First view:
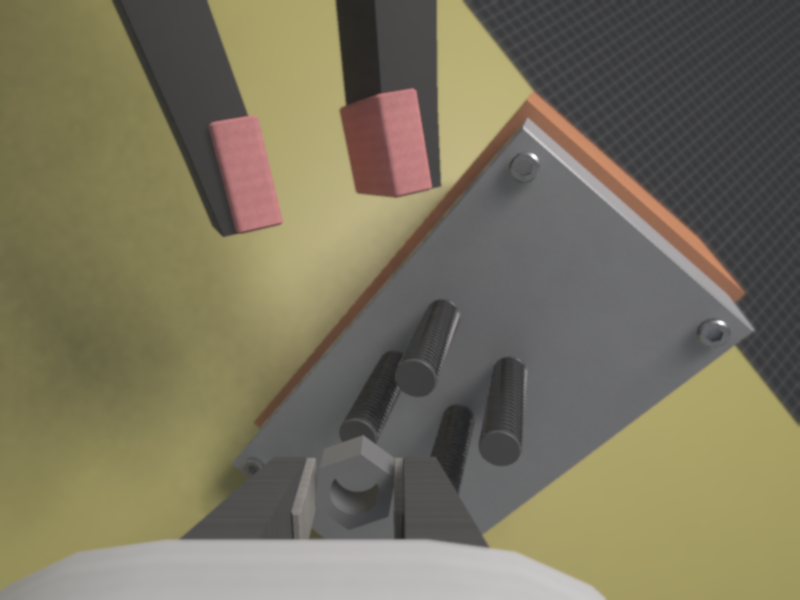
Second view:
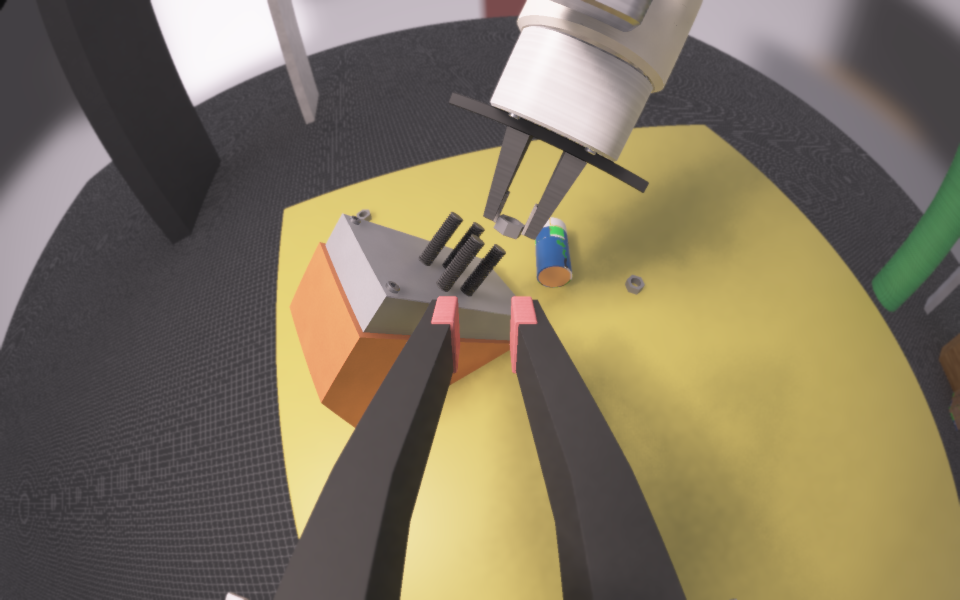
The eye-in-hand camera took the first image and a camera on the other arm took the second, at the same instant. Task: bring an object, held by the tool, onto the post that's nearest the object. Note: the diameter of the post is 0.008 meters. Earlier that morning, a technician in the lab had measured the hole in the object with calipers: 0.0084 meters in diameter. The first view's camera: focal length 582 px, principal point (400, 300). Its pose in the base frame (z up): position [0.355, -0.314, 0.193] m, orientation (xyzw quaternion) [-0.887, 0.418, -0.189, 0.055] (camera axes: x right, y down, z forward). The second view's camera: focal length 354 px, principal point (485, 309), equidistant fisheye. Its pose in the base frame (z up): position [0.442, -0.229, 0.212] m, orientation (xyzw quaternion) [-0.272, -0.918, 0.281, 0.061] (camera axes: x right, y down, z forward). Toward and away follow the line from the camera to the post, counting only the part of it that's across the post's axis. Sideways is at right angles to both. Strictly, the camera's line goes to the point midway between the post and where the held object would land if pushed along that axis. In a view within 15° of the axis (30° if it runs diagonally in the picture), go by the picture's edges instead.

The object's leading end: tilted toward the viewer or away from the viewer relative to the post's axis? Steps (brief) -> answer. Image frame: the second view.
If it were straight, the object would be seen about 81° from end-on
It's seen about 73° from end-on
Its back end leans 81 - 73 = 8° toward the viewer, so its leading end points away from the viewer
So: Away

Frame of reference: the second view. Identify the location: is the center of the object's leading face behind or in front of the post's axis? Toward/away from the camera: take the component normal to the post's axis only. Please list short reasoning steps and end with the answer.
The second view: leading end at (506, 232), post at (500, 248)
The first view: leading end at (357, 471), post at (357, 436)
Let g be the gap along the axis, d the offset away from the second view's camera, and s the offset to the right in the second view
s ≈ -2.6 mm
In the second view it looks 8.2 mm out along the axis: 0.98 g + 0.21 d = 8.2
In the first view it looks 5.3 mm out along the axis: 0.63 g + 0.72 d + 0.29 s = 5.3
Solving: g = 8.1 mm, d = 1.3 mm
So: Behind

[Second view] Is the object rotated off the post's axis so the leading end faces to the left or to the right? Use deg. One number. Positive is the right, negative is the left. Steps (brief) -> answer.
Leading end at (506, 232)
10 mm back along its center line: (514, 215)
If it were straight, that would be at (519, 217)
The difference has a component of 4.6 px to the left
At about 2.02 px/mm, that's 4.6 / 2.02 = 2.3 mm
Its back end leans asin(2.3 / 10) = 13° that way, so its leading end points to the right
So: 13
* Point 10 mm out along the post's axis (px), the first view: (340, 469)
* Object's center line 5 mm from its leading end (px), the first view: (355, 486)
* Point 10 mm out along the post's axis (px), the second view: (512, 233)
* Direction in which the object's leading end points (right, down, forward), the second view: [-0.38, 0.79, 0.49]
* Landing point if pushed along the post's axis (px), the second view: (496, 244)
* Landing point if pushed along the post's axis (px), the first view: (370, 444)

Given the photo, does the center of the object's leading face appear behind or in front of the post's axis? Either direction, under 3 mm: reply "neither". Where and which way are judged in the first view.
neither
